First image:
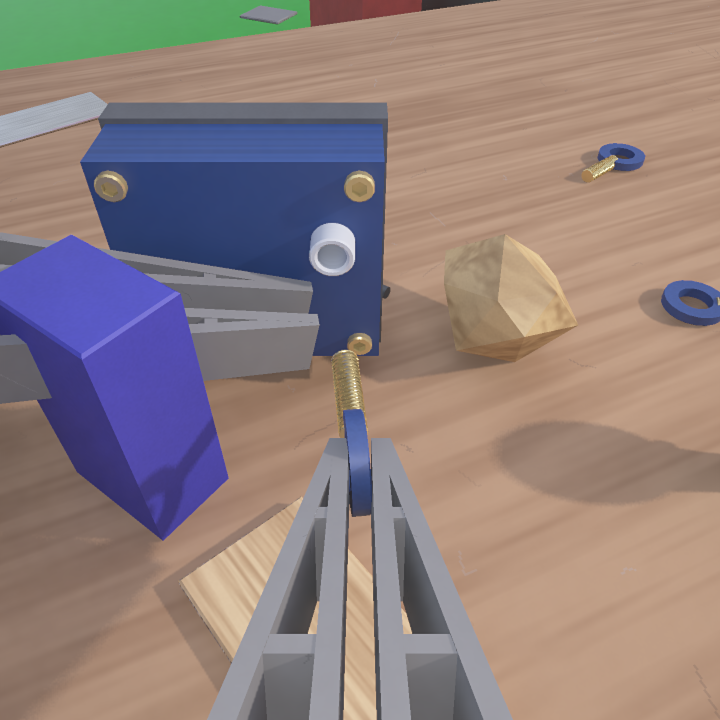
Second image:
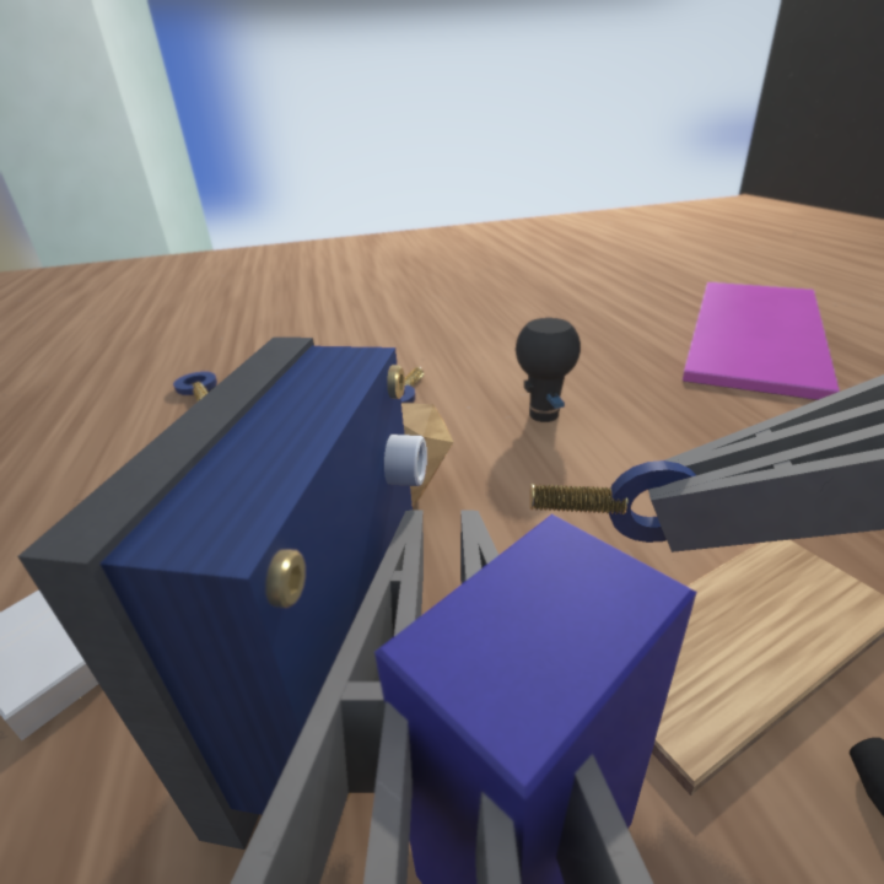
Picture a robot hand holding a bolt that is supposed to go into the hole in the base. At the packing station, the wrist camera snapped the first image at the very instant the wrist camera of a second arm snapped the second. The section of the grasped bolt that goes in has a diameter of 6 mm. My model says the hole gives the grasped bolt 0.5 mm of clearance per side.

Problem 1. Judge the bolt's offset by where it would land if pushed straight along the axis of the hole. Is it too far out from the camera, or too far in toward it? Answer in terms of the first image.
Too far out from the camera, 9.9 mm.
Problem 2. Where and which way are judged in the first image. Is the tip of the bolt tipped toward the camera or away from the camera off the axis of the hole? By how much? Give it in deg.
Toward, 3 degrees
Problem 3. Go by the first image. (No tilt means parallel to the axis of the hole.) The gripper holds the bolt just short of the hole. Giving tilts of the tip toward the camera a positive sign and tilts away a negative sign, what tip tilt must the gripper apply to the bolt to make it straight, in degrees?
-3°
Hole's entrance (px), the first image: (332, 258)
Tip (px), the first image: (344, 358)
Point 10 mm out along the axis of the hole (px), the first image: (330, 285)
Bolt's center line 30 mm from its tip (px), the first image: (358, 476)
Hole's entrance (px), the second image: (421, 461)
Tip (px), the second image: (530, 496)
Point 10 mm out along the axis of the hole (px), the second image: (468, 464)
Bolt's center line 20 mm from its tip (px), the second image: (623, 501)
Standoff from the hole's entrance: 23.2 mm
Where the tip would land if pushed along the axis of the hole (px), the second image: (427, 490)
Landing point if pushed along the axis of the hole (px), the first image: (346, 292)
